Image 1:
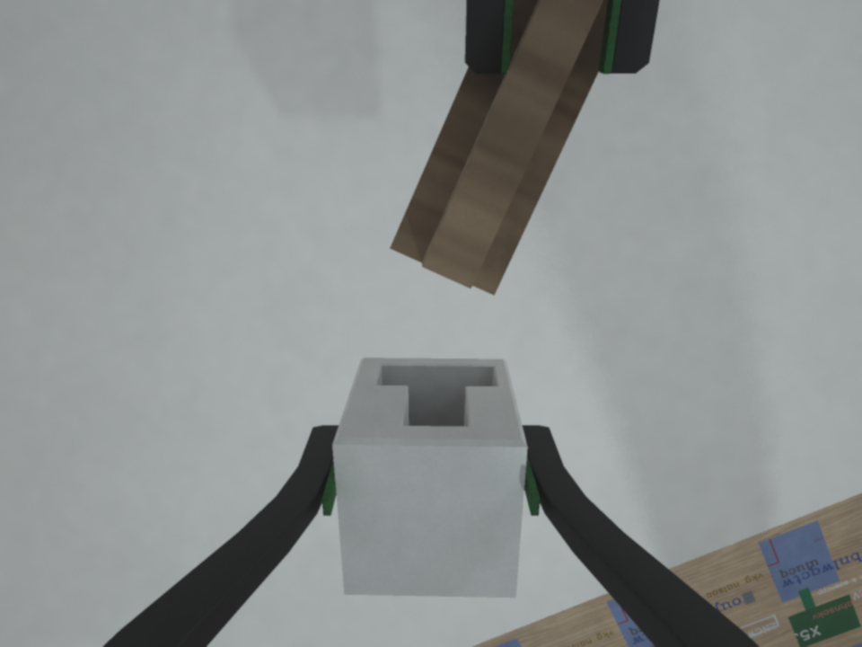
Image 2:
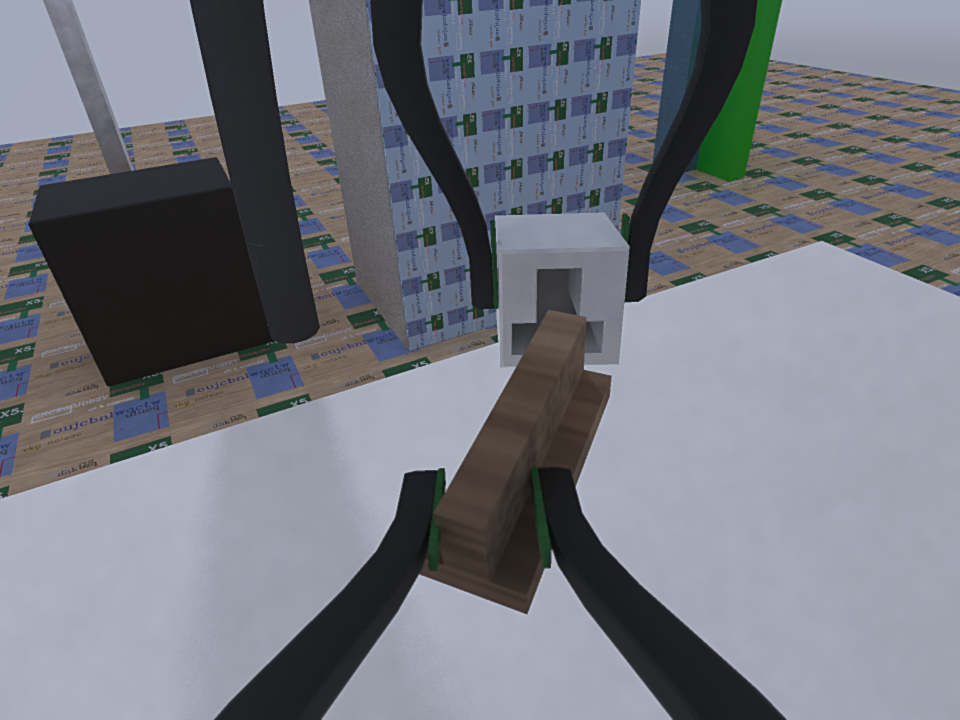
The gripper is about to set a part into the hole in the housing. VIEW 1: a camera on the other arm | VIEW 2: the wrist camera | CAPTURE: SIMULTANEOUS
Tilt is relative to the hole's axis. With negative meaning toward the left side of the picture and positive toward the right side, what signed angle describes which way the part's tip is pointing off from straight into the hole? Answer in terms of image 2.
+27°

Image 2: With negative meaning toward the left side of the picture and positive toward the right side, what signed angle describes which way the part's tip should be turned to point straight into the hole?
-27°

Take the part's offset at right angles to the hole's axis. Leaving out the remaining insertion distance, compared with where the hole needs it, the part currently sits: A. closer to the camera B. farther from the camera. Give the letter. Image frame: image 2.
A

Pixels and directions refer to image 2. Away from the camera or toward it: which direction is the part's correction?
Away from the camera.

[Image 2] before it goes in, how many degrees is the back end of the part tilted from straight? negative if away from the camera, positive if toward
-6°

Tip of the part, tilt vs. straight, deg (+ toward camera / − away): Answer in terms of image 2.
6°

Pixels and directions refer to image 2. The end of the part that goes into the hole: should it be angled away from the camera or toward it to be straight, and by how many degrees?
Away from the camera, 6°

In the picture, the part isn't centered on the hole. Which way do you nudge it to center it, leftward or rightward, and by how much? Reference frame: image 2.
Rightward, 1 mm
